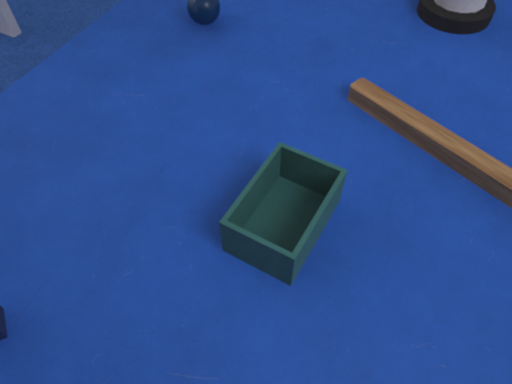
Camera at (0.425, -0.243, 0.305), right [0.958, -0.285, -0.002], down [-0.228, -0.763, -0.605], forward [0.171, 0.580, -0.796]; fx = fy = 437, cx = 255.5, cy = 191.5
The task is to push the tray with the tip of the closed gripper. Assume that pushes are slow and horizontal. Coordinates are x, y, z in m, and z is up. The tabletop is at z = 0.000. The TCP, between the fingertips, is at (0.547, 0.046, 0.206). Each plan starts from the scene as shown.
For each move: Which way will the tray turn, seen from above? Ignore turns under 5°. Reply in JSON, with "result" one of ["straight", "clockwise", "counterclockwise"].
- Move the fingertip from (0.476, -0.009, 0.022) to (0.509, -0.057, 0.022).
{"result": "clockwise"}
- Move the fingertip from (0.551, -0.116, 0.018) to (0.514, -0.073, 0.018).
{"result": "straight"}
